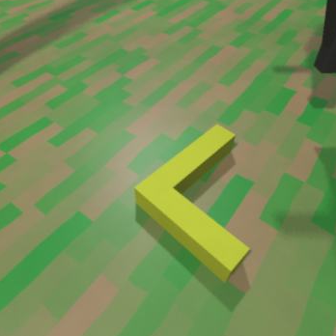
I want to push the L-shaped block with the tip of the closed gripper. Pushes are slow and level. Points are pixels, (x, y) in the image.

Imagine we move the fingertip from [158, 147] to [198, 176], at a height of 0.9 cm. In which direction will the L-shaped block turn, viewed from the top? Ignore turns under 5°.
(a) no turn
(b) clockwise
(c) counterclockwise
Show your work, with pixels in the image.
In the image, it goes mostly right.
The center of mass is at [191, 190].
The push's line passes above the center of mass.
Pushing right, above the center of mass, turns it clockwise.
Answer: b
